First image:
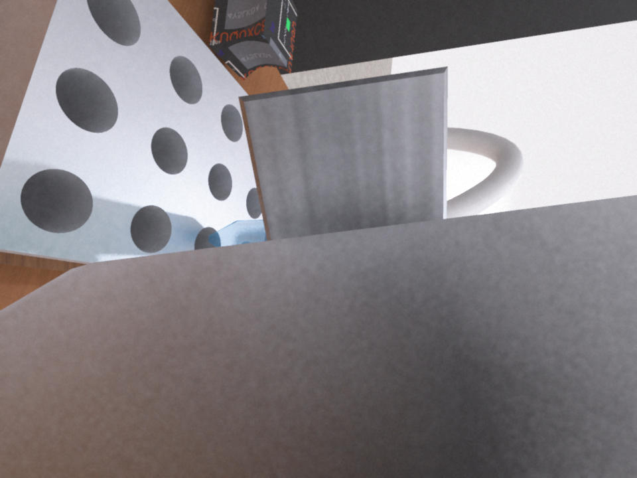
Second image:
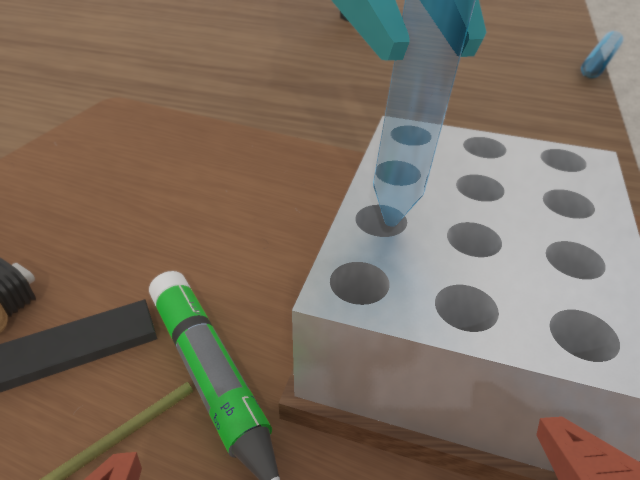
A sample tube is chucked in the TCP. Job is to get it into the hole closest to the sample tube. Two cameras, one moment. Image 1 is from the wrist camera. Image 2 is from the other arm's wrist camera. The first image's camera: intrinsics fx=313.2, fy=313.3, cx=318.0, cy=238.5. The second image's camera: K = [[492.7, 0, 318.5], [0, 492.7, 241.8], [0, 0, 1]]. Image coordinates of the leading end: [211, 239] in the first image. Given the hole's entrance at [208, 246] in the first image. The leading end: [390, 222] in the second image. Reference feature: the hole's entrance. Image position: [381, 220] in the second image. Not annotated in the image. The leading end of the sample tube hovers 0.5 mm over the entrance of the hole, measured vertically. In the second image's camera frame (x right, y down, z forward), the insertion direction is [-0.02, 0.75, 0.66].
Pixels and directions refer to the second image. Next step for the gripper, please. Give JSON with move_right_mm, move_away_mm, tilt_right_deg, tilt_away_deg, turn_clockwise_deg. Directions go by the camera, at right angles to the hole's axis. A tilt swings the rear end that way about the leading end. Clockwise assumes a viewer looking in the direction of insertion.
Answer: {"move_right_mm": -4.1, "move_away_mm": 1.4, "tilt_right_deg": -3, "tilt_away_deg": 0, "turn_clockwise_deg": 0}
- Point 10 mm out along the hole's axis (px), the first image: [222, 247]
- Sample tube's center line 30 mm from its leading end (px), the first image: [257, 239]
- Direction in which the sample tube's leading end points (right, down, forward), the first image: [-0.94, 0.00, 0.35]
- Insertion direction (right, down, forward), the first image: [-0.93, -0.05, 0.36]
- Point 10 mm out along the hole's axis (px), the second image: [383, 201]
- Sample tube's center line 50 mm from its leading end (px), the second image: [415, 112]
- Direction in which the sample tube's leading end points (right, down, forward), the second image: [-0.07, 0.74, 0.67]
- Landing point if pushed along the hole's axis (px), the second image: [390, 223]
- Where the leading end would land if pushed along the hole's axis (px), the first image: [210, 239]
